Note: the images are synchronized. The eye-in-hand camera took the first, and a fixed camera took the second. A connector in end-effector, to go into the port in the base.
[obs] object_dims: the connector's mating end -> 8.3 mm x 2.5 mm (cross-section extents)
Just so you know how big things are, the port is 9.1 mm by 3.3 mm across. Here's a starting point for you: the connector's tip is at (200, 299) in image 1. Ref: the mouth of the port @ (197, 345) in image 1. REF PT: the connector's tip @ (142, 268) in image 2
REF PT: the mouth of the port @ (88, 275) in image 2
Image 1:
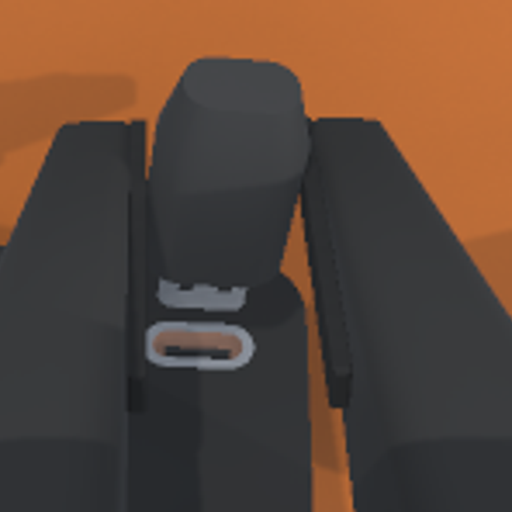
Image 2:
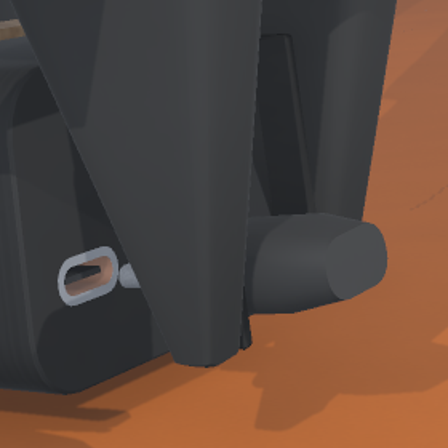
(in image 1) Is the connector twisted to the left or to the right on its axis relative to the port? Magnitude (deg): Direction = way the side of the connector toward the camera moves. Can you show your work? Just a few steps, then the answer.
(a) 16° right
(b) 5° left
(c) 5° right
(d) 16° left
Across its tip, its midline runs from (158, 296) to (242, 301)
Matched to the port, that would run from (158, 293) to (242, 304)
So it's rolled about 5° to the right
Final answer: c
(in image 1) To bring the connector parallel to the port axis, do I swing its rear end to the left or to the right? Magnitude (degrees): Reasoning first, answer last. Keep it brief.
Tip at (200, 299)
20 mm back along its center line: (228, 154)
If it were straight, that would be at (203, 138)
The difference has a component of 25.8 px to the right
At about 11.28 px/mm, that's 25.8 / 11.28 = 2.3 mm
Its rear end leans asin(2.3 / 20) = 7° that way, so its tip points to the left
Final answer: 7° left
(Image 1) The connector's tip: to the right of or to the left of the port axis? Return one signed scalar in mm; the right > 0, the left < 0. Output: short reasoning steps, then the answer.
Tip at (200, 299), port at (197, 345)
Gap along the axis ≈ 7.7 mm
Pushed straight in, it lands at (199, 354)
Its miss has a component of 1.9 px to the right
Scale that way ≈ 10.06 px/mm
Offset = 1.9 / 10.06 = 0.2 mm
Final answer: 0.2
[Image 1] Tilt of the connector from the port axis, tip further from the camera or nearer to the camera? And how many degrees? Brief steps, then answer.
Tip at (200, 299)
20 mm back along its center line: (228, 154)
If it were straight, that would be at (203, 138)
The difference has a component of 13.6 px nearer to the camera
At about 7.72 px/mm, that's 13.6 / 7.72 = 1.8 mm
Its rear end leans asin(1.8 / 20) = 5° that way, so its tip points further from the camera
Final answer: 5° further
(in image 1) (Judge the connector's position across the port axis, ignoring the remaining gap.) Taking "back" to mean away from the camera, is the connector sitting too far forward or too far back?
too far forward
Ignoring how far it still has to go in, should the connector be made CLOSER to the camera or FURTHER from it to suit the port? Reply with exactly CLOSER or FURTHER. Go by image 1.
FURTHER
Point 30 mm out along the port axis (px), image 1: (201, 109)
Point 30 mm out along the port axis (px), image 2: (325, 286)
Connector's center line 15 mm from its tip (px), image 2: (249, 264)
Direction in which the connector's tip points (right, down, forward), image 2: [-0.70, 0.08, 0.71]
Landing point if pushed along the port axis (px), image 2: (86, 266)
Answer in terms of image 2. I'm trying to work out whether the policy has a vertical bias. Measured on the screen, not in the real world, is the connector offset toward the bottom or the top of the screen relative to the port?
Top
